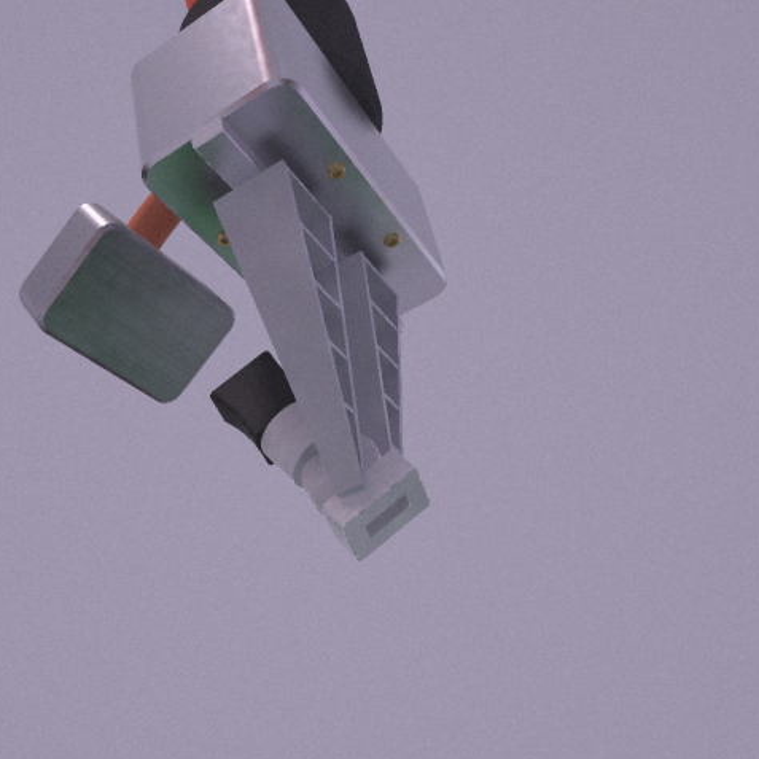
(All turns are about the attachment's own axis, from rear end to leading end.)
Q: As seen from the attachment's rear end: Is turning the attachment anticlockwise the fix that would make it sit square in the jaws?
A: no

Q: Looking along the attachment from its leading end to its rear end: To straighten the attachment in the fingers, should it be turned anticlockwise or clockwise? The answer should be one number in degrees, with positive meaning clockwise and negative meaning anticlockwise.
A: -16
